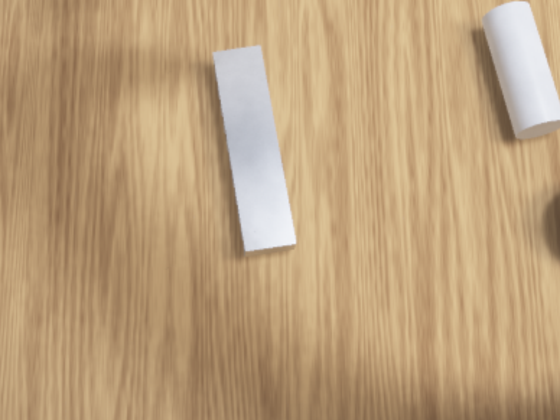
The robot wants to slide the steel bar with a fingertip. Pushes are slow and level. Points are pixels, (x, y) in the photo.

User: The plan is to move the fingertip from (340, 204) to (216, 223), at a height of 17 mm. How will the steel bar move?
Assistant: It slides, and turns clockwise by about 35° (seen from above).
